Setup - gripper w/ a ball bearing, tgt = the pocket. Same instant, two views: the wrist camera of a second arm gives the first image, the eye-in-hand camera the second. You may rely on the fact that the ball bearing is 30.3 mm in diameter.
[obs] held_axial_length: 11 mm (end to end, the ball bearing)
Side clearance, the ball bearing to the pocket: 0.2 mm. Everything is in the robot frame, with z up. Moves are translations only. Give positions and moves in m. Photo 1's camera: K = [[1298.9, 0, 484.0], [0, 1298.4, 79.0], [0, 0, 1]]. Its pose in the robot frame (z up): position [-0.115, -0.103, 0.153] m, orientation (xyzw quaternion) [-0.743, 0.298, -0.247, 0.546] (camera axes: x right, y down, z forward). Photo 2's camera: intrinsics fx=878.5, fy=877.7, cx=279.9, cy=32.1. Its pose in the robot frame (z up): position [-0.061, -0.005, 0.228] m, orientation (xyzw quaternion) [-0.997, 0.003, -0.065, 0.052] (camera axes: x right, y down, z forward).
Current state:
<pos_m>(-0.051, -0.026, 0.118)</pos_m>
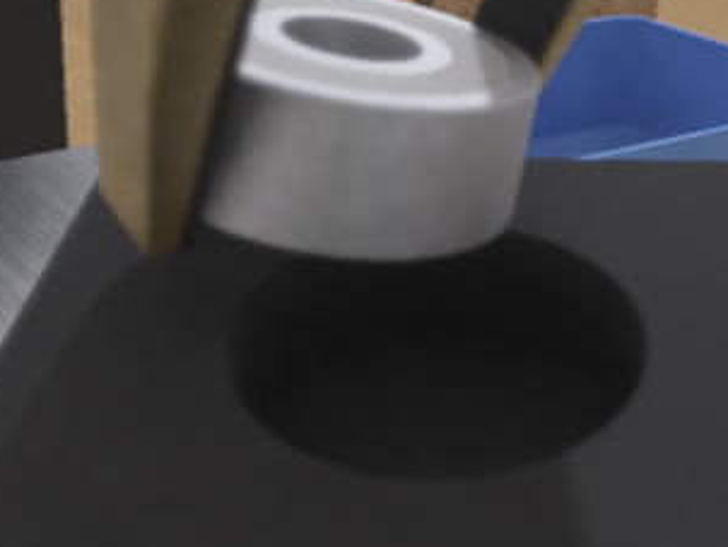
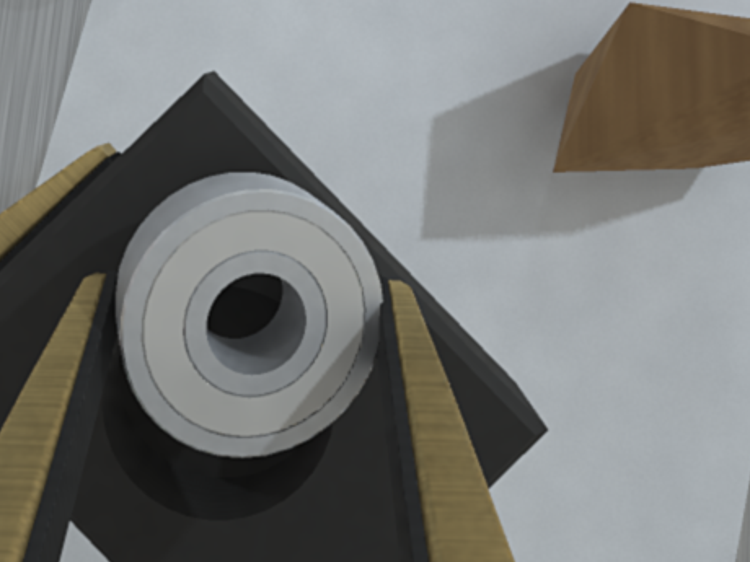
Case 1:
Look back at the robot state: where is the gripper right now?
(-0.051, -0.026, 0.118)

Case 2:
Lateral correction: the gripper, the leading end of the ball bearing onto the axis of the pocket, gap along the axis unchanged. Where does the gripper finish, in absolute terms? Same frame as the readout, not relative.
(-0.054, -0.042, 0.116)
